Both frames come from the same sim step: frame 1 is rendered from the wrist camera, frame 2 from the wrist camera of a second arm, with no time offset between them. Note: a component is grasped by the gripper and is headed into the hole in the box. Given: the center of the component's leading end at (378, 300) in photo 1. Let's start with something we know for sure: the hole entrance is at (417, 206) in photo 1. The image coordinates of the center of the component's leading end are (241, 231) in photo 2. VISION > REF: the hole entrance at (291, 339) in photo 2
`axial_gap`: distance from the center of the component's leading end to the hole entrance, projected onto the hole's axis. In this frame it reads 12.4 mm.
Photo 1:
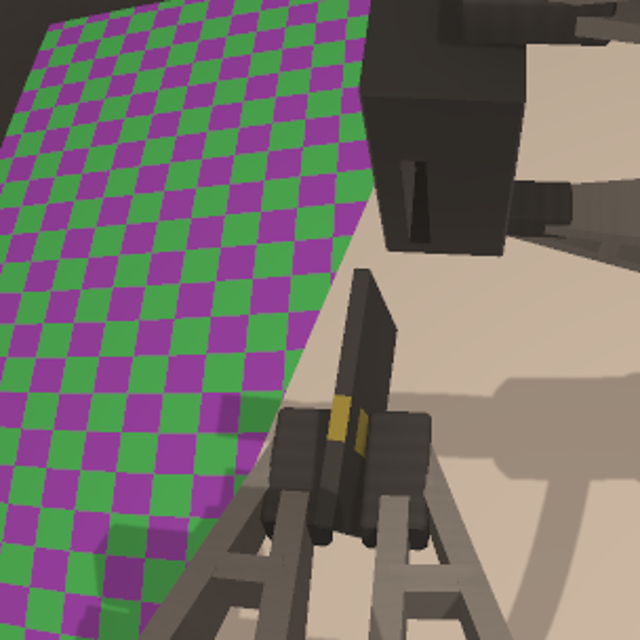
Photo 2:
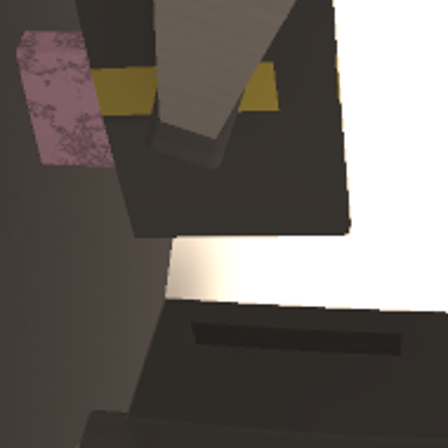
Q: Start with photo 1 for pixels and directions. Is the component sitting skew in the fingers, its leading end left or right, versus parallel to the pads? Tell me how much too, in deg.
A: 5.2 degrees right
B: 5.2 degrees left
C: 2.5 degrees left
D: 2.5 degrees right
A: A

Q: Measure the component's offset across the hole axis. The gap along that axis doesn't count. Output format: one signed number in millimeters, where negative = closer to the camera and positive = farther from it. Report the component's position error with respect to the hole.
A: 5

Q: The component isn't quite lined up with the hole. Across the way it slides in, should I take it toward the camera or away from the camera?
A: toward

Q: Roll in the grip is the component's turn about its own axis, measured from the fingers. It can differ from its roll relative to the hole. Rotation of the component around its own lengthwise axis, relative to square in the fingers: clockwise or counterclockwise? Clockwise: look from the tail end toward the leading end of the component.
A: Counterclockwise

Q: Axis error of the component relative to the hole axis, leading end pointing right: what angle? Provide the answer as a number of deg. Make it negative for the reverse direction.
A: 2.8

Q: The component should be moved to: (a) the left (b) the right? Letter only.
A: b

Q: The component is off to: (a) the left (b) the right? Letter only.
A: a

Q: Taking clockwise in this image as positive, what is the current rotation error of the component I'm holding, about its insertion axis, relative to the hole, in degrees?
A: -4.6°

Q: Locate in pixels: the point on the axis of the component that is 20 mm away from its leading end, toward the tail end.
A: (357, 443)

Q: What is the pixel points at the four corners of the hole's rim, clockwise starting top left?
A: (400, 160), (426, 161), (430, 243), (409, 242)

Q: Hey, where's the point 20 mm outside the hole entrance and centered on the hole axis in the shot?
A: (406, 345)

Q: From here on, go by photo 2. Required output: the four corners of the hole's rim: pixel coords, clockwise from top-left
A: (189, 322), (402, 333), (400, 355), (183, 342)

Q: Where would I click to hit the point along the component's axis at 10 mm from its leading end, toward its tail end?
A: (227, 157)

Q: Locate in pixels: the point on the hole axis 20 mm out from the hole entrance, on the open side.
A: (268, 211)

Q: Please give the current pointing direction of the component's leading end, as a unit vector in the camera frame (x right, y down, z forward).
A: [0.01, 0.81, 0.58]

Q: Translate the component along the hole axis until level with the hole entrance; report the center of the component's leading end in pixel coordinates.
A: (257, 306)

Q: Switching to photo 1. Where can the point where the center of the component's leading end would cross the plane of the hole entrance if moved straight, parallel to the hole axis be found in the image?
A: (385, 220)
